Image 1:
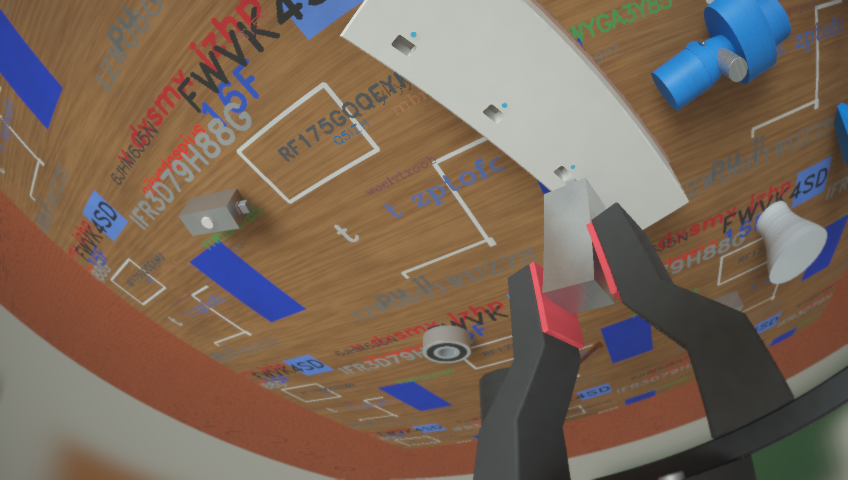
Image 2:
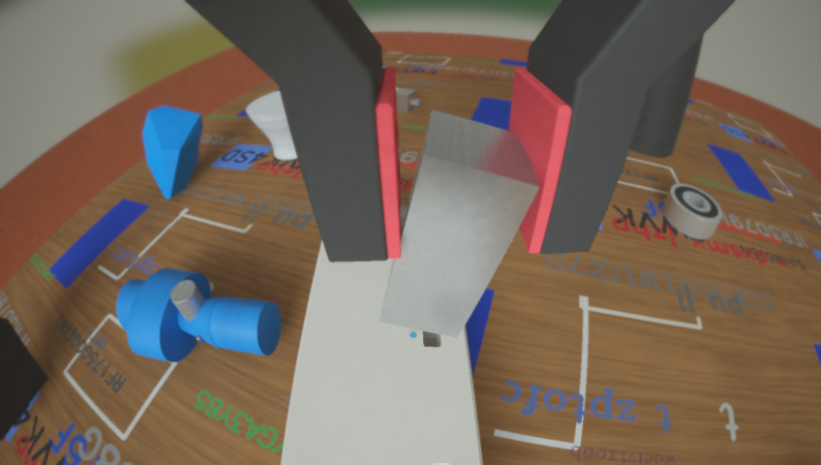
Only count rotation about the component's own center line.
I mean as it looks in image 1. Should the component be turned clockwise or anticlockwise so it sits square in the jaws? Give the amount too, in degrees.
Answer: anticlockwise, 8°
